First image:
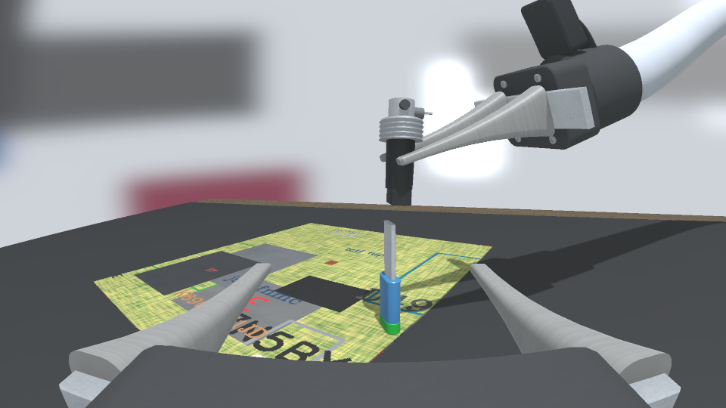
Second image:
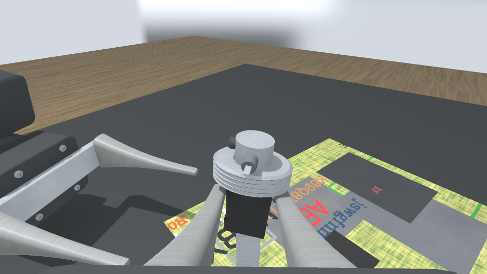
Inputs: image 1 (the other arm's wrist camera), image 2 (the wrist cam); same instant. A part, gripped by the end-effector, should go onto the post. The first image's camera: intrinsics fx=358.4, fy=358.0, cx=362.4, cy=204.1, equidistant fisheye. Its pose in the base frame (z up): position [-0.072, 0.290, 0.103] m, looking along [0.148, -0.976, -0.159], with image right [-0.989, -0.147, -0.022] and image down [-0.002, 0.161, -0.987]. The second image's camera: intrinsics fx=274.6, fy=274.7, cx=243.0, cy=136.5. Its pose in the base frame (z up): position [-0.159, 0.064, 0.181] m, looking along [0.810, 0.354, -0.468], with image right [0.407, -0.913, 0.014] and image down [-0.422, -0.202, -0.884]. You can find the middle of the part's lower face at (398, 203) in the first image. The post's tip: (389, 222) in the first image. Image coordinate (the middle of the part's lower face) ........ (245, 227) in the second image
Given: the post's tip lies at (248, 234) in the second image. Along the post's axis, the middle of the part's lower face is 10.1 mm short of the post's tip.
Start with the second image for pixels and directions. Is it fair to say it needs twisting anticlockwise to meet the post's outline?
Yes
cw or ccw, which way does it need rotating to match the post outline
ccw
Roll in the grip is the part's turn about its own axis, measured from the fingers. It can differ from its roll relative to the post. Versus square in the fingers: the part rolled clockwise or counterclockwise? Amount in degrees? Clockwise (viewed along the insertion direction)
11° clockwise
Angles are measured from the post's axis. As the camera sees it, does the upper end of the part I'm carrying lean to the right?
Yes
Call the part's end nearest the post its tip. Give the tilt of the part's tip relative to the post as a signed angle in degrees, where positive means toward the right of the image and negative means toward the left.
-3°
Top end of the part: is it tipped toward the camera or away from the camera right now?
toward
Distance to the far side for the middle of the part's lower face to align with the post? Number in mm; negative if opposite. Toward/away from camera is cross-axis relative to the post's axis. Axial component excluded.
4.2
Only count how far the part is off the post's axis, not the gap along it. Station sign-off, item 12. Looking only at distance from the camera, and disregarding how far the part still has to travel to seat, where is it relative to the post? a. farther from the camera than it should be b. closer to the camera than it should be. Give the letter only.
b
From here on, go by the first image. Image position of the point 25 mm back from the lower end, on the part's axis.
(400, 156)
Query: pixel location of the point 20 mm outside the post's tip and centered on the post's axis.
(389, 185)
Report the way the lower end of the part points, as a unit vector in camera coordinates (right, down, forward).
[-0.04, 1.00, 0.08]
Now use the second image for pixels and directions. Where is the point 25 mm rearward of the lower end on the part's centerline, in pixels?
(249, 191)
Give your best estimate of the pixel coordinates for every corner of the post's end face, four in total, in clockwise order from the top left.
(236, 232), (260, 233), (260, 237), (236, 236)
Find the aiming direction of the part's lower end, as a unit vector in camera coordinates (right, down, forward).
[-0.07, 0.84, 0.53]
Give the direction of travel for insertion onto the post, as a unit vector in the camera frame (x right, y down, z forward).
[-0.01, 0.88, 0.47]
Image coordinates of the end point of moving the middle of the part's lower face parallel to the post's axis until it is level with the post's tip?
(245, 240)
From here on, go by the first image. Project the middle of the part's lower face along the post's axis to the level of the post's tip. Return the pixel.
(398, 222)
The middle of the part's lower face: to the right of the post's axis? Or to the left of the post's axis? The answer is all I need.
right
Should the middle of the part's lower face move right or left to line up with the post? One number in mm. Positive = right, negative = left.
-4.5
